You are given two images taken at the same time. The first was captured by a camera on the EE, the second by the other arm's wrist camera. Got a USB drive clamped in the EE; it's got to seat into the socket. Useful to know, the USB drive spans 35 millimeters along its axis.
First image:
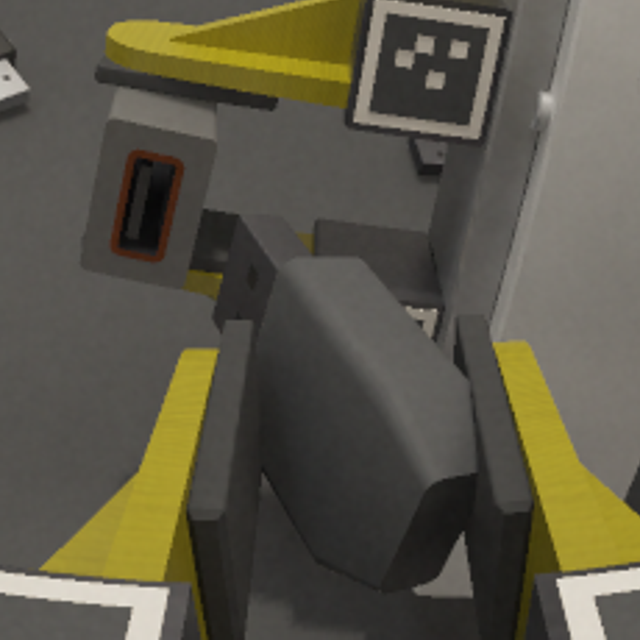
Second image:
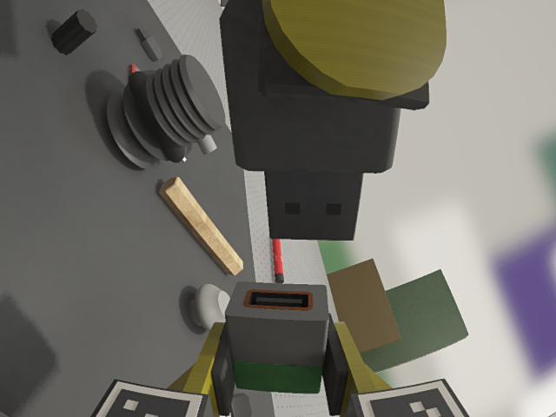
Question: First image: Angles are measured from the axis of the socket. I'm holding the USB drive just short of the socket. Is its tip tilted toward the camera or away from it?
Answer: Toward the camera.
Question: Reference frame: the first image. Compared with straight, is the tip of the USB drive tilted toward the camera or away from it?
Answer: The tip is tilted 4° toward the camera.
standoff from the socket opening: 20 mm
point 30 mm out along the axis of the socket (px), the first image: x=125, y=364
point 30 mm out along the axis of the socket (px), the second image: x=276, y=151
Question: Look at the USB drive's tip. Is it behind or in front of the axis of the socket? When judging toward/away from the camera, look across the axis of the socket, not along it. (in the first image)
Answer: in front
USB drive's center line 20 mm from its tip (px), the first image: x=337, y=403
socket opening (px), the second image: x=278, y=299
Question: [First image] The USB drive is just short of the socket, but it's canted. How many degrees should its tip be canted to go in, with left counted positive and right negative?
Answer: -19°
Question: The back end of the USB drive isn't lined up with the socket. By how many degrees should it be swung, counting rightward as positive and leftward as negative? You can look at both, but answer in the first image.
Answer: -19°
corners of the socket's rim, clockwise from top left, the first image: x=135, y=156, x=177, y=165, x=156, y=256, x=116, y=248
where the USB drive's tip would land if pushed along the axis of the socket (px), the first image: x=239, y=179
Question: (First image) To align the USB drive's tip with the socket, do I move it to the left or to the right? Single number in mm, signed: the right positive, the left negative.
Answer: -11
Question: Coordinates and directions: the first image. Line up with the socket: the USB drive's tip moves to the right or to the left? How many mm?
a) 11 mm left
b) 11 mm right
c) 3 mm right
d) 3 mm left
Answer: a
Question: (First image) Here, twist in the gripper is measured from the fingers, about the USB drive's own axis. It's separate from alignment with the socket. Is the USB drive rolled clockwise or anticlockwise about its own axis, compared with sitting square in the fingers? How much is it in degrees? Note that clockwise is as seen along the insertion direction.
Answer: 19 deg clockwise
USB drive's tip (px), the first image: x=245, y=267
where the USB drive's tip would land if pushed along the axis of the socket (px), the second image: x=307, y=331
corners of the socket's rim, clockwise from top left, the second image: x=251, y=291, x=308, y=294, x=308, y=307, x=247, y=304
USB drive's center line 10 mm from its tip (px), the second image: x=313, y=170
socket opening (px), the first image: x=146, y=207
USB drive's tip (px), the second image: x=311, y=230
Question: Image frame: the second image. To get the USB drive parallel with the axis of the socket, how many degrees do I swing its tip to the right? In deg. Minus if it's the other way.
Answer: -1
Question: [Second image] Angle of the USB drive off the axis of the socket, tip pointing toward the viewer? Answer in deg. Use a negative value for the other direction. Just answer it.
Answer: -19
